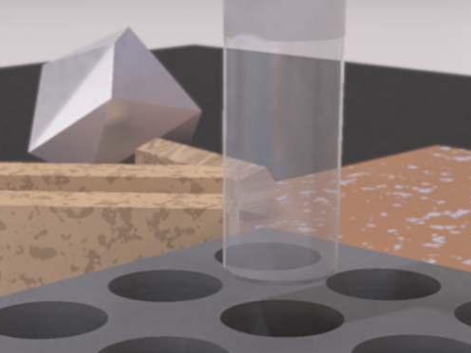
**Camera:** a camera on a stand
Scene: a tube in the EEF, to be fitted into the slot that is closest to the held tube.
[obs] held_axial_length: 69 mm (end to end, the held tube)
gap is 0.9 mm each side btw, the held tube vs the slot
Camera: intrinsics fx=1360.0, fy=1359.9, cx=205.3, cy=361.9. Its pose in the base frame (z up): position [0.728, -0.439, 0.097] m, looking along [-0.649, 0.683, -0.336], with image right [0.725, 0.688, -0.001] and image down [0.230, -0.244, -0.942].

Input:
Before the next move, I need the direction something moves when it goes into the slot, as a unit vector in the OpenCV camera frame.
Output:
[0.00, 0.94, 0.34]
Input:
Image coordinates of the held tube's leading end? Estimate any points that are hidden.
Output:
[279, 271]
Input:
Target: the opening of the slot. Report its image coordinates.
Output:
[282, 317]
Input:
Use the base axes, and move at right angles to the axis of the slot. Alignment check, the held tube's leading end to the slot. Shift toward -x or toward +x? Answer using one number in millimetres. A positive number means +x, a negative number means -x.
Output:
1
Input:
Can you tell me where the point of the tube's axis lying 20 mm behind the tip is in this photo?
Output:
[282, 135]
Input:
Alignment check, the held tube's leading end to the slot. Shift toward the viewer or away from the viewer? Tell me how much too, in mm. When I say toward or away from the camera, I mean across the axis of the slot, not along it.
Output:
1 mm toward
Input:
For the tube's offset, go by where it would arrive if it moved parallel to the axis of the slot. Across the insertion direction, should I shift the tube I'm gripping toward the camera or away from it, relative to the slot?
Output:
I should shift it toward the camera.
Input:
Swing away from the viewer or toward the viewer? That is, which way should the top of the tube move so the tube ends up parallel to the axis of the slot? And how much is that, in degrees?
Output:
0°
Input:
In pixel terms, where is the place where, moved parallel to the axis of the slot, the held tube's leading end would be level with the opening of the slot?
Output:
[279, 316]
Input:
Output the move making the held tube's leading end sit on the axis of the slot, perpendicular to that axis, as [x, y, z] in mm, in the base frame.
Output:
[0.8, -0.3, 0.0]
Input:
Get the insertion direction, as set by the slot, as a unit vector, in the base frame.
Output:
[0.00, 0.00, -1.00]
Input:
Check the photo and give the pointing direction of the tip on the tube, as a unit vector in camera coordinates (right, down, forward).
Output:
[0.00, 0.94, 0.34]
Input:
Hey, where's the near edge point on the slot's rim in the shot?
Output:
[281, 337]
